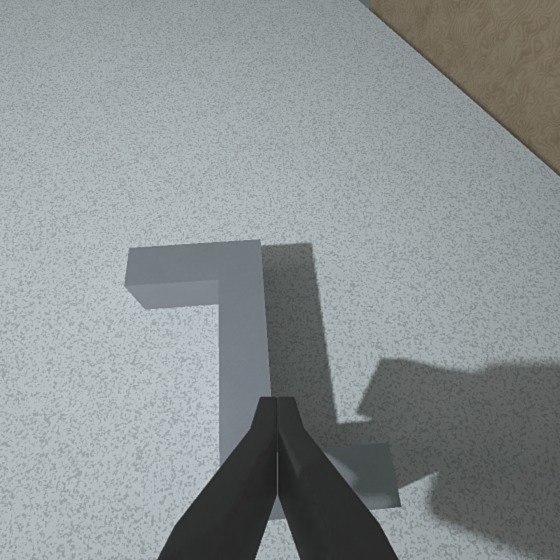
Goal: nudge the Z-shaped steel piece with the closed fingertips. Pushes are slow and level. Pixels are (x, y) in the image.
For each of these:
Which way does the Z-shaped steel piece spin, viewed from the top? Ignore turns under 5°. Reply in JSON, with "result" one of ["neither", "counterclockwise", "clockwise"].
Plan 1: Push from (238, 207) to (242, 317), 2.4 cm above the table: {"result": "neither"}
